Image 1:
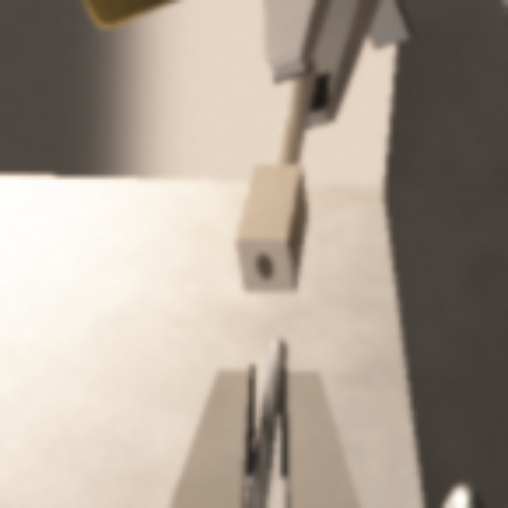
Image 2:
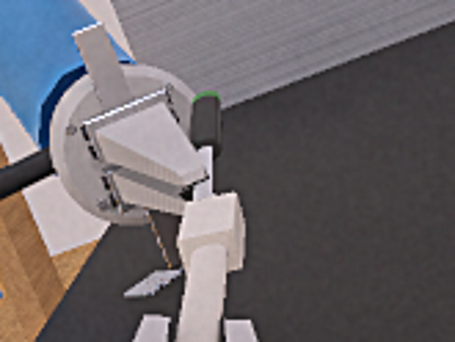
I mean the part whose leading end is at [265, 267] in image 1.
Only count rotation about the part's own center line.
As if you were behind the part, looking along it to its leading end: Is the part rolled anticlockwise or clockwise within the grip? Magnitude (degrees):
17° anticlockwise
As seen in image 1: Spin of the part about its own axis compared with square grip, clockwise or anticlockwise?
Clockwise
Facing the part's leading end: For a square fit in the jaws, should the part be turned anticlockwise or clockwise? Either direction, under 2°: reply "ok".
Anticlockwise
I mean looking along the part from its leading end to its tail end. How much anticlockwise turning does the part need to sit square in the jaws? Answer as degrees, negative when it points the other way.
17
